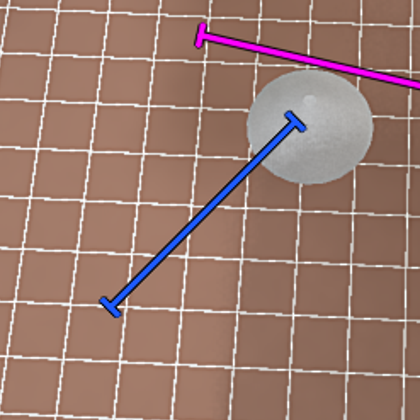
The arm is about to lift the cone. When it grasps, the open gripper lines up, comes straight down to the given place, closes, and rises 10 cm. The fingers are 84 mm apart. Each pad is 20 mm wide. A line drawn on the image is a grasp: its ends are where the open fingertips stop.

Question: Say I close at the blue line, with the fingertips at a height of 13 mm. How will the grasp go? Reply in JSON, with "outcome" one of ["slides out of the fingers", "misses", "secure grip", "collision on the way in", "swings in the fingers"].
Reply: {"outcome": "collision on the way in"}
